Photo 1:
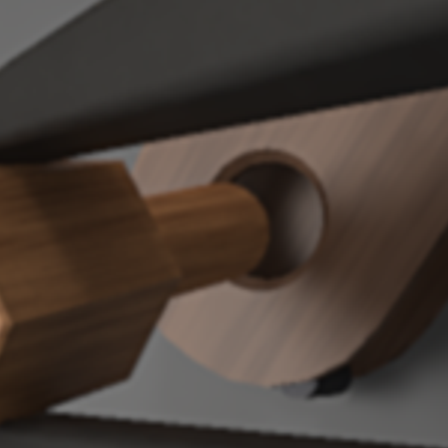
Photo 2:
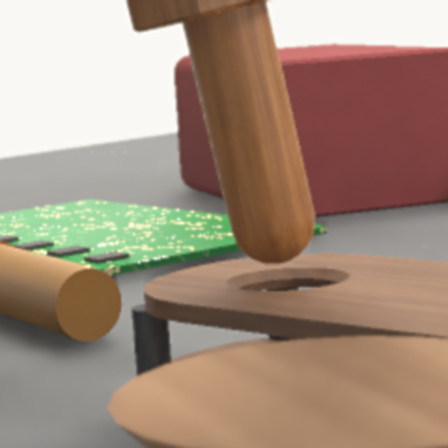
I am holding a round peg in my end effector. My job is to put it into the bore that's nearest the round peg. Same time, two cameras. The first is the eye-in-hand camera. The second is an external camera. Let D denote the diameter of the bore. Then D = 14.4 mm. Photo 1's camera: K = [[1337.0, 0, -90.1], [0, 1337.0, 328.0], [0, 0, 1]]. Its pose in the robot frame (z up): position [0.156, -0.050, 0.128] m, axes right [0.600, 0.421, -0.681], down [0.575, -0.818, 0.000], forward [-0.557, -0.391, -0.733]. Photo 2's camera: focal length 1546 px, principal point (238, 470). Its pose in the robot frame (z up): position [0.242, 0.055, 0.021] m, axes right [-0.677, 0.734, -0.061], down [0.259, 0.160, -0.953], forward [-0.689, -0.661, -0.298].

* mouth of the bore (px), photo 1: (261, 220)
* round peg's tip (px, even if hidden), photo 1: (241, 226)
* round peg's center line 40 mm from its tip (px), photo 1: (40, 276)
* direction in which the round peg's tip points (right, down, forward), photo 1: [0.67, -0.18, 0.72]
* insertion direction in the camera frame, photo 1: [0.68, 0.00, 0.73]
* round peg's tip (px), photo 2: (282, 262)
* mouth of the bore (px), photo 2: (288, 278)
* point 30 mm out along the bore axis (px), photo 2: (276, 52)
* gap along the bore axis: 2.1 mm
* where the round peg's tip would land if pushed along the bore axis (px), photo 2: (282, 277)
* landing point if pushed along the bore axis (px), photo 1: (250, 227)
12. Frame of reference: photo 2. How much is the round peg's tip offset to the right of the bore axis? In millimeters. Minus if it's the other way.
-0.7
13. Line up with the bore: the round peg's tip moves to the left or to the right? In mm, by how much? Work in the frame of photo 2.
right, 0.7 mm
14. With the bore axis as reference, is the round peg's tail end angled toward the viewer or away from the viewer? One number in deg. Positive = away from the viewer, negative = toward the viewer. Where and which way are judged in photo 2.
1
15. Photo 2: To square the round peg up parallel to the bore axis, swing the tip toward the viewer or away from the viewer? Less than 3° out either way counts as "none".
none
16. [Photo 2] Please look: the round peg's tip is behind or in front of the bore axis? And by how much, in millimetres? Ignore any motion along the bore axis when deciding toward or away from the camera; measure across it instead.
behind, 1.5 mm
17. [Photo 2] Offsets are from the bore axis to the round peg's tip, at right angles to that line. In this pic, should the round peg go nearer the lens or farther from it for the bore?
Nearer
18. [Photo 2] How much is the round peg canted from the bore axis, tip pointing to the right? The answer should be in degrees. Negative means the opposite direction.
10
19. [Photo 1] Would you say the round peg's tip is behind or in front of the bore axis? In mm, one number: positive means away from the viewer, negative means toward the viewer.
1.3
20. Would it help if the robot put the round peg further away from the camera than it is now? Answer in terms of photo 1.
No
